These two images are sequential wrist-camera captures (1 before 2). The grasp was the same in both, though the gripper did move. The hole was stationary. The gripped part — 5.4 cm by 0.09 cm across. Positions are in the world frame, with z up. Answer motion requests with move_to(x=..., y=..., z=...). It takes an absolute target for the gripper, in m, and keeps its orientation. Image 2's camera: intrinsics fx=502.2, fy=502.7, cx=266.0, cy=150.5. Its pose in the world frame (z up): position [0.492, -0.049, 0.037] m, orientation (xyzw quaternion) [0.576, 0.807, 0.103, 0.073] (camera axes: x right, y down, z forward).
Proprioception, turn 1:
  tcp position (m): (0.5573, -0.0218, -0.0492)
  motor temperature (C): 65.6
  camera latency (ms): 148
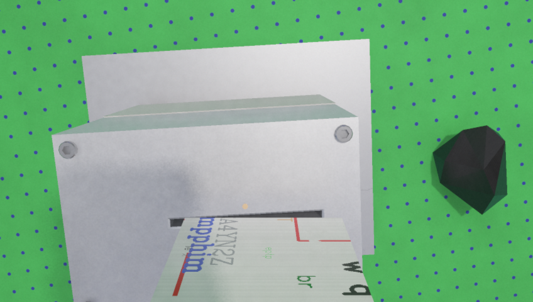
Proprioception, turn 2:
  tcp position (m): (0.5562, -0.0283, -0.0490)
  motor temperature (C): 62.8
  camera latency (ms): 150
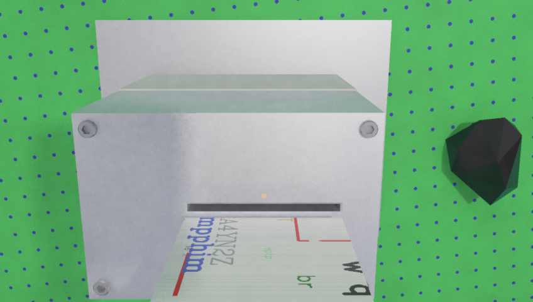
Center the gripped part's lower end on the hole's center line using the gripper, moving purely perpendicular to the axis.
move_to(x=0.5564, y=-0.0281, z=-0.0490)
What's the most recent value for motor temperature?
62.8 C
